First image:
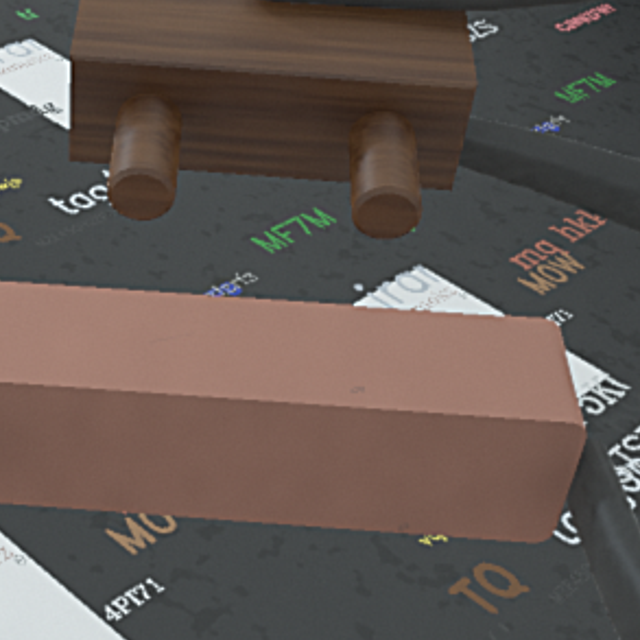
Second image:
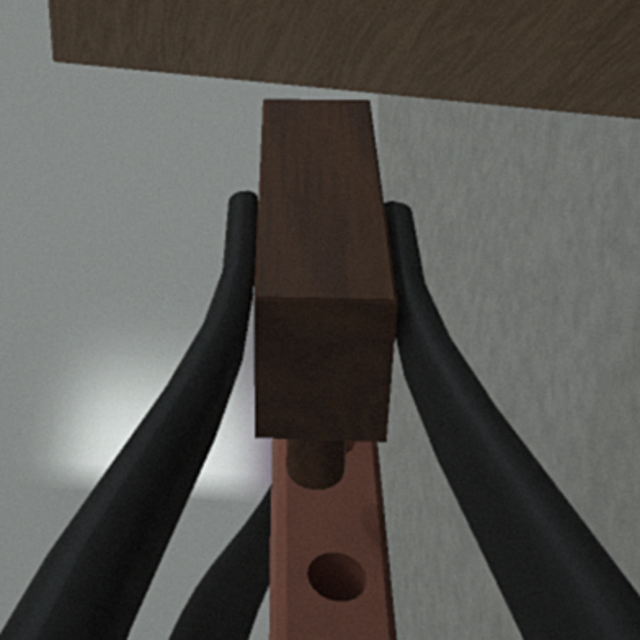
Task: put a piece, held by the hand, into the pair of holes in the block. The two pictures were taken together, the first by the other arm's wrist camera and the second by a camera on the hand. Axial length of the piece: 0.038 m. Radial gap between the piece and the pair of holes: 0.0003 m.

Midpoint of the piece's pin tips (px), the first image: (263, 206)
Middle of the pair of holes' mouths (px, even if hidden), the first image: (268, 355)
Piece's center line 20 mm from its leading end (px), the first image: (265, 105)
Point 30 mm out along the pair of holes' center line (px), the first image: (265, 194)
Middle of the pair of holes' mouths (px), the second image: (333, 501)
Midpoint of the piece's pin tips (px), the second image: (313, 398)
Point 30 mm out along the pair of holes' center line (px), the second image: (354, 354)
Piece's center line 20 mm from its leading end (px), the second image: (316, 292)
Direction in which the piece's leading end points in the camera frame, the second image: [0.03, 0.86, 0.51]
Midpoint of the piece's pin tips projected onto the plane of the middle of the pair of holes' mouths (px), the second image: (301, 494)
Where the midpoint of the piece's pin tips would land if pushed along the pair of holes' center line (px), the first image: (265, 319)
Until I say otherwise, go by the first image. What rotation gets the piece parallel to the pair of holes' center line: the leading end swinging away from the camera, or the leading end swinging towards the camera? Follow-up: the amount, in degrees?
4 degrees towards
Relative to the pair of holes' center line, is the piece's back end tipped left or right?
Right
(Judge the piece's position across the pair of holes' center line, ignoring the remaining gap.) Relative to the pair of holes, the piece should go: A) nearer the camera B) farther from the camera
B
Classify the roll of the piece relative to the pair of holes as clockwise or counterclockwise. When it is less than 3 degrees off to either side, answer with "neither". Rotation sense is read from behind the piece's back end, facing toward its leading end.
neither
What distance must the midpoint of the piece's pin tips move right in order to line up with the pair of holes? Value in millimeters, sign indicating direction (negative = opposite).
0.3
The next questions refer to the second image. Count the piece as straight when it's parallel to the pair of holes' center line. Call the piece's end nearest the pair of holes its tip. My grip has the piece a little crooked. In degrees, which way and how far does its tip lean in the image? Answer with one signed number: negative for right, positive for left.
-4°
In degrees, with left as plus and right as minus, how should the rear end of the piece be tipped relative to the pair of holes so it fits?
-4°
